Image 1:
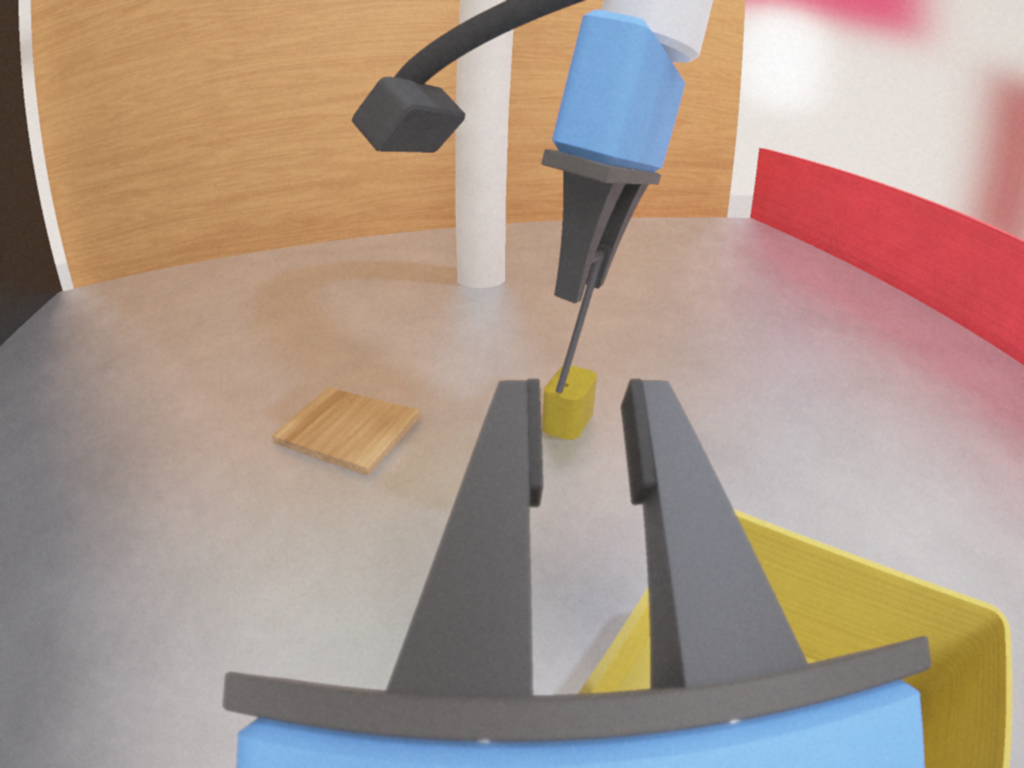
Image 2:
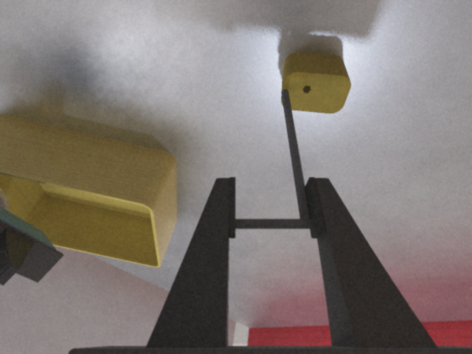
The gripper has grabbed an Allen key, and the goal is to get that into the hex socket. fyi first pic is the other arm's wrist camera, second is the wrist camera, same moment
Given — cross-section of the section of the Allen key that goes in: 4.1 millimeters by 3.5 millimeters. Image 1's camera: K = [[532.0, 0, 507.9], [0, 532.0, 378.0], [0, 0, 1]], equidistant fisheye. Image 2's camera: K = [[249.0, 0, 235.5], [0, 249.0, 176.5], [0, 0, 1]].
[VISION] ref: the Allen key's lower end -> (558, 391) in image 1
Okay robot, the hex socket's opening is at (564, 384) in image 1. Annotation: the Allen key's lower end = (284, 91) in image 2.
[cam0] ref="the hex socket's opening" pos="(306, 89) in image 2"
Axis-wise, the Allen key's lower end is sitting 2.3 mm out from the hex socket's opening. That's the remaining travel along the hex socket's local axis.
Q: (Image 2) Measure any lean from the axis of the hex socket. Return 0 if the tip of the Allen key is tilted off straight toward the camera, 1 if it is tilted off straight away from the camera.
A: 0

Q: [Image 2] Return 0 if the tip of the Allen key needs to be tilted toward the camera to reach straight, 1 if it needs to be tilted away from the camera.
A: 1

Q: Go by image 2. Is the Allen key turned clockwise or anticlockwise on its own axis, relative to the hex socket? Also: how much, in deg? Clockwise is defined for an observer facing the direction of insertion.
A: Hard to tell from this view: probably between 25° clockwise and 7° anticlockwise. A closer look or another angle would help.

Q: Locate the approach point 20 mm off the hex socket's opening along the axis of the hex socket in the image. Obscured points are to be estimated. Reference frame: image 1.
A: (566, 351)

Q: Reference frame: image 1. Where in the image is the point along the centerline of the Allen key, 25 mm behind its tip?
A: (572, 348)

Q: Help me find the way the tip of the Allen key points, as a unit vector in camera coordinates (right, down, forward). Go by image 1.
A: [-0.22, 0.86, 0.45]

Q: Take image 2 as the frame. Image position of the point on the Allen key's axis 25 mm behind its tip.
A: (290, 126)

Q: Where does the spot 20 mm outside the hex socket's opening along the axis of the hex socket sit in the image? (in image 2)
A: (308, 110)

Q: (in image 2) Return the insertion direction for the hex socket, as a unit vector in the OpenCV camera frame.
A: [0.15, -0.73, 0.67]

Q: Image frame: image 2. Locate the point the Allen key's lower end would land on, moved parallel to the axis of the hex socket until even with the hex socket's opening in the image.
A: (284, 89)

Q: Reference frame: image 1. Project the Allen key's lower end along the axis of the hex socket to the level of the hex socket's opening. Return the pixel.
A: (558, 395)

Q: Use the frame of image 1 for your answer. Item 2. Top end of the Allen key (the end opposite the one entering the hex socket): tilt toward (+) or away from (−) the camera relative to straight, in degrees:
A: -5°

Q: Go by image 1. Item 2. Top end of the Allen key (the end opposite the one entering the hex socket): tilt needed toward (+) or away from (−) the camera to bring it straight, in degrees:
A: 5°
